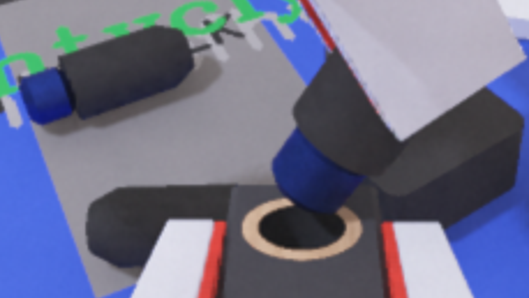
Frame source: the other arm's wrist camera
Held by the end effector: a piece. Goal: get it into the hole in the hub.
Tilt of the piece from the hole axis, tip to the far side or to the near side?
far side
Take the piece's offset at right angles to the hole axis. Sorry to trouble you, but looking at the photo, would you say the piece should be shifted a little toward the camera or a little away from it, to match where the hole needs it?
toward
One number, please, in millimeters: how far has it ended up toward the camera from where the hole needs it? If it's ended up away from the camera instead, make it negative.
-6.4 mm
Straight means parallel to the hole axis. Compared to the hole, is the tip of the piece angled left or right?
Left.
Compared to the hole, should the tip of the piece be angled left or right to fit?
Right.
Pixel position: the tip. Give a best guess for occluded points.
[300, 192]
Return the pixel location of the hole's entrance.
[301, 226]
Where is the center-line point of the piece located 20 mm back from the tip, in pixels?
[358, 112]
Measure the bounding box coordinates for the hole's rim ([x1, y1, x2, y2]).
[257, 204, 346, 250]
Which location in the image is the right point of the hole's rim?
[346, 227]
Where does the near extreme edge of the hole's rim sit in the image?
[301, 251]
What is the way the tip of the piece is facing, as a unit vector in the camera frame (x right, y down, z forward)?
[-0.54, 0.76, 0.35]
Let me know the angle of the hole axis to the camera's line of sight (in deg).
59 degrees
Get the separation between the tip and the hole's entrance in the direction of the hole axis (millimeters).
3.6 mm
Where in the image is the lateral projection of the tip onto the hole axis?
[302, 209]
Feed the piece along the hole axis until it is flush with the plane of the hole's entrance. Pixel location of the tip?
[300, 209]
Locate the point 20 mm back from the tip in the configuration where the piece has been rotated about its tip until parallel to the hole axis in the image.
[301, 94]
